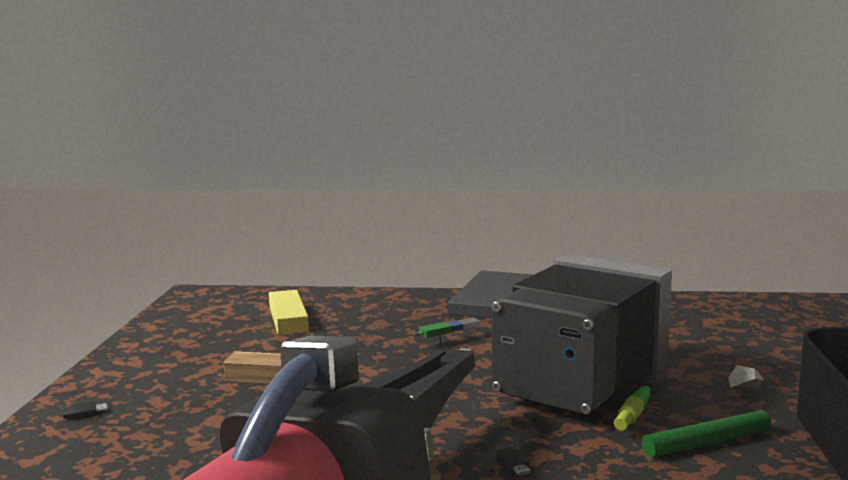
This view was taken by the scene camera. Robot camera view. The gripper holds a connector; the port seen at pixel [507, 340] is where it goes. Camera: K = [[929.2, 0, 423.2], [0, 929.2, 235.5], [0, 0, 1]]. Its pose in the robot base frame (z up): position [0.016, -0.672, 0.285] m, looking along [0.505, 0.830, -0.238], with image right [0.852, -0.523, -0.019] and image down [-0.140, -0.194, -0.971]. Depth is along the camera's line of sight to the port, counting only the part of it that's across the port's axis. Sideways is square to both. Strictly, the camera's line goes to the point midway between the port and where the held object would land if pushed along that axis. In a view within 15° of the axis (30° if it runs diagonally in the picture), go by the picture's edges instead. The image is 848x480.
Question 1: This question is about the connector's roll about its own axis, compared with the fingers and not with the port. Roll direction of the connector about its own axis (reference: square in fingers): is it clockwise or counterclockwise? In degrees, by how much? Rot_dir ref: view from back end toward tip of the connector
clockwise, 2.3°
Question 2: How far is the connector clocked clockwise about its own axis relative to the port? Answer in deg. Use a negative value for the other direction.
-5.2
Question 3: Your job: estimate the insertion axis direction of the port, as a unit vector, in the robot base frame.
[0.92, 0.39, 0.00]
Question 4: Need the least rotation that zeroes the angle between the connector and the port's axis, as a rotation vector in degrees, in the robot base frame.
[0, 0, -8]
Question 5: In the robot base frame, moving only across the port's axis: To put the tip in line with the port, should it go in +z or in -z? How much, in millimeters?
+z, 4.3 mm
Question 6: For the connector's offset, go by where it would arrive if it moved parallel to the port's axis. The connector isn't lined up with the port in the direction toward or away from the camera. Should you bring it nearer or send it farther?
Nearer
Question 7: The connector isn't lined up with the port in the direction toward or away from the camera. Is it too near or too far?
Too far
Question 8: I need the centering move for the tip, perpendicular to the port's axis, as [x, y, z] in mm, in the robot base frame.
[7.0, -16.6, 4.3]
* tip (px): [466, 350]
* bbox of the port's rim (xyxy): [501, 337, 513, 343]
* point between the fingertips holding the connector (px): [457, 357]
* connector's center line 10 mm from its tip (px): [459, 355]
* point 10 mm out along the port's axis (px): [499, 344]
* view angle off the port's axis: 36.2°
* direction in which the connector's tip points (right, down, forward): [0.47, -0.22, 0.85]
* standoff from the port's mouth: 20.4 mm
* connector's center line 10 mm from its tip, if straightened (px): [457, 355]
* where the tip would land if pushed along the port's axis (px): [483, 341]
